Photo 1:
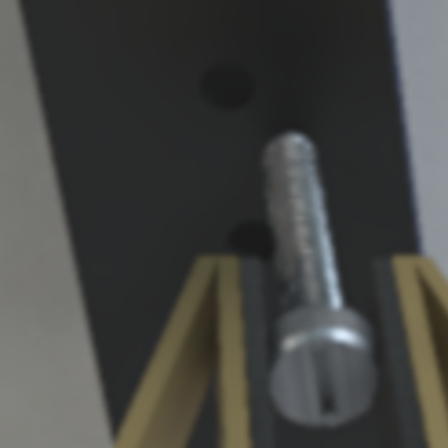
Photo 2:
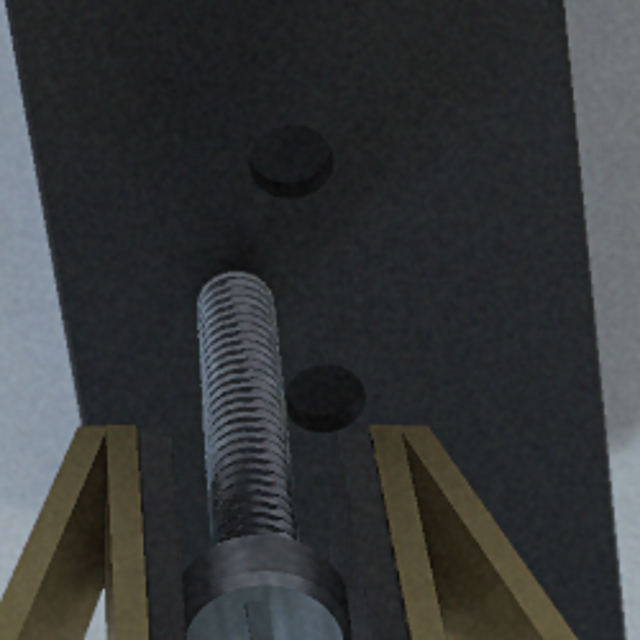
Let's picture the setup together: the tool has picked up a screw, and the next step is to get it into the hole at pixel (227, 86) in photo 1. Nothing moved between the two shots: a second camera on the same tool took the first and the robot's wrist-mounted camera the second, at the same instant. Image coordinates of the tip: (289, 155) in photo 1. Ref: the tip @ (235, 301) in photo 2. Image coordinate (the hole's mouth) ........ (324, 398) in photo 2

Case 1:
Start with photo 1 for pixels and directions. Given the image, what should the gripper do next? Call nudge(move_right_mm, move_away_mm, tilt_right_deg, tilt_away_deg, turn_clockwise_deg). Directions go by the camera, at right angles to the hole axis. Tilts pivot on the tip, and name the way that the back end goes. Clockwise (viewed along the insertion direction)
nudge(-5.3, -8.0, -1, 0, 0)

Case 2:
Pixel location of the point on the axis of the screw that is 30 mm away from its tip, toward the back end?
(320, 357)

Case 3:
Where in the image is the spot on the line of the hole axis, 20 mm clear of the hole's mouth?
(234, 207)

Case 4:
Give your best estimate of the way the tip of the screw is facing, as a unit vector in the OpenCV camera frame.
[-0.02, -0.37, 0.93]

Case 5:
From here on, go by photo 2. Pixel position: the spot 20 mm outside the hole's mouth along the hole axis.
(358, 601)

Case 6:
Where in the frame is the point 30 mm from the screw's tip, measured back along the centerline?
(260, 613)

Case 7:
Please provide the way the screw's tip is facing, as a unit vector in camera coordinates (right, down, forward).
[0.02, -0.37, 0.93]

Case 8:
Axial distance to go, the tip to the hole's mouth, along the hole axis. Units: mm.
0.2 mm

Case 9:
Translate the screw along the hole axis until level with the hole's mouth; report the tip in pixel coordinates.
(235, 299)

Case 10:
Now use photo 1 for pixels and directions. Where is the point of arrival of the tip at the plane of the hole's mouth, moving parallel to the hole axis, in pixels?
(288, 154)

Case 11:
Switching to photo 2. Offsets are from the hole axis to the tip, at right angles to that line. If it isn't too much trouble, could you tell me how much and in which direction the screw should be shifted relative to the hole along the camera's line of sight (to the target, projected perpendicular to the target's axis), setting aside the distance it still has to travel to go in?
8.4 mm away from the camera
